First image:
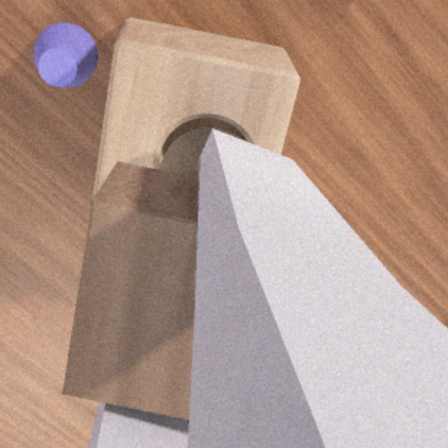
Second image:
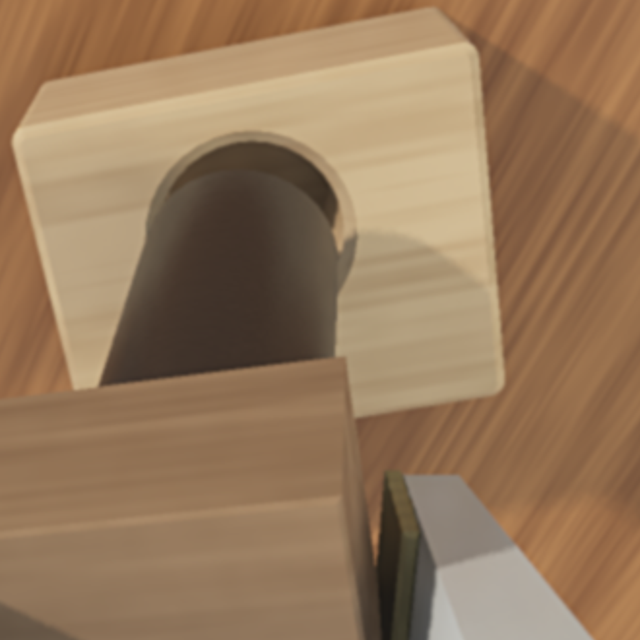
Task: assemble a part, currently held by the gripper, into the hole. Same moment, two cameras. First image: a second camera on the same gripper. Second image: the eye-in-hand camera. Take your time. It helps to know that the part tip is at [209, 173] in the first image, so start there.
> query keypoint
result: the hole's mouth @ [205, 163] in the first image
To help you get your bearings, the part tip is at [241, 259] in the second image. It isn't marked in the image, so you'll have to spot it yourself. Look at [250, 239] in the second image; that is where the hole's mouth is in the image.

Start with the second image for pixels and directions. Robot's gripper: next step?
Tilt the part's rear end 5° right and 6° towards the camera, pivoting on its tip. Shift the part 1.7 mm right. Then slide it straight in.
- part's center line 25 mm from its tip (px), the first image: [205, 197]
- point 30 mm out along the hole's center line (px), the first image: [208, 202]
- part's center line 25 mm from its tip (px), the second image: [228, 333]
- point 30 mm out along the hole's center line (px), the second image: [254, 301]
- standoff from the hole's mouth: 11.6 mm
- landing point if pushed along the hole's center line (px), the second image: [240, 237]
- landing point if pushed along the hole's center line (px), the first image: [208, 159]
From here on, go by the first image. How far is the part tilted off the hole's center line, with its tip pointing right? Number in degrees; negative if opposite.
4
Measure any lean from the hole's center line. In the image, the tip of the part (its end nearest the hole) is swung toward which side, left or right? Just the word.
right
